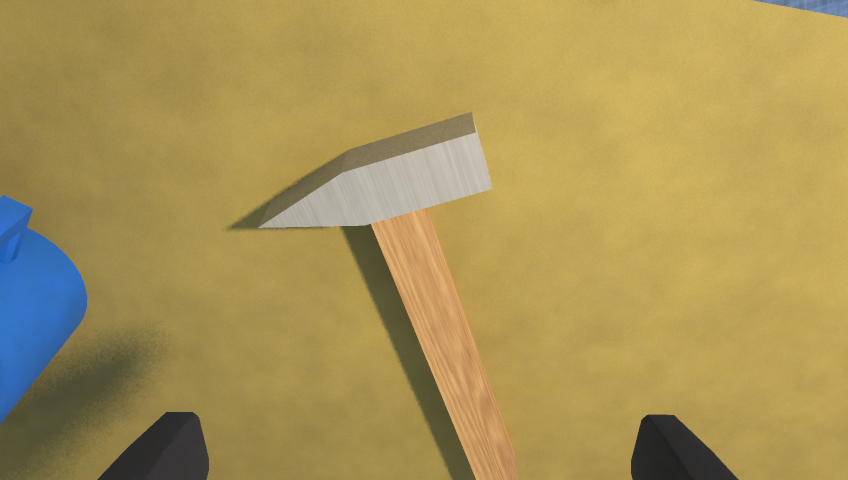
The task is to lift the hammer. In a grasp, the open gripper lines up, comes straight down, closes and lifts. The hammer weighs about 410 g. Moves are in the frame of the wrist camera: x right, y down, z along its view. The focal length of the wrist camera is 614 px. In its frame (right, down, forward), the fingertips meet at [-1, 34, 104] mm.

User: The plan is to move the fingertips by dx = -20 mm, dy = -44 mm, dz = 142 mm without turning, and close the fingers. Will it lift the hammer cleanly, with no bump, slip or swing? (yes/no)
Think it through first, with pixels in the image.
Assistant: Open fingertips: [280, 212] and [462, 214]
Their height above the table: 30 mm
Way in: clear.
Between the pads: nothing. They close 5 mm short of it.
Answer: no

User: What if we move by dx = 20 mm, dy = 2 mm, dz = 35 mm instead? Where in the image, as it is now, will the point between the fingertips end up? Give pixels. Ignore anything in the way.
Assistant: [507, 398]
